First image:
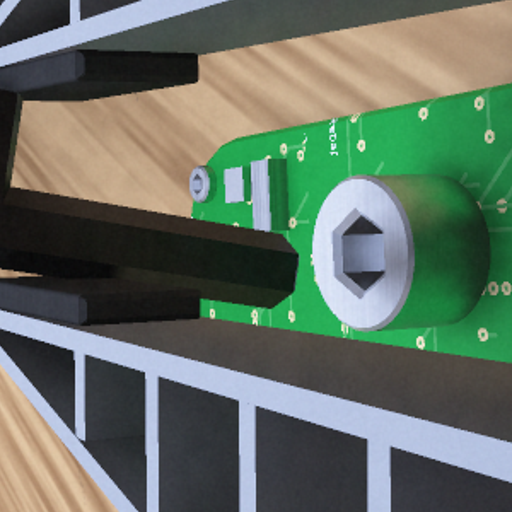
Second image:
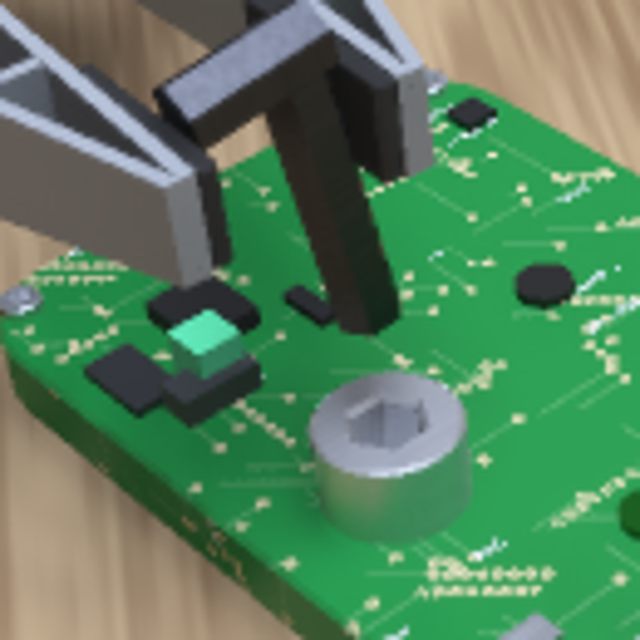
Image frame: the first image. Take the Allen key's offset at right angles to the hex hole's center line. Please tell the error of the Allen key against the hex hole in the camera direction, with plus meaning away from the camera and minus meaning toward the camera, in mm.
-2.5 mm
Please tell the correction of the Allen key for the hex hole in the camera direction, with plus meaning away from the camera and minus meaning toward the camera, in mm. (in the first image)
+2.5 mm
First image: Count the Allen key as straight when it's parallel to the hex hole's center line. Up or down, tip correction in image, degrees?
Up 10°
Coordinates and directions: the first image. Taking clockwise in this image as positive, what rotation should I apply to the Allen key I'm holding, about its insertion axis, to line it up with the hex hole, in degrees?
-4°
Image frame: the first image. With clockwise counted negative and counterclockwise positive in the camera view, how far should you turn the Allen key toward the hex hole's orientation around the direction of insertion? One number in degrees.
+4°
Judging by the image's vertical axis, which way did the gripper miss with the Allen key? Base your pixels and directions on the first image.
Down
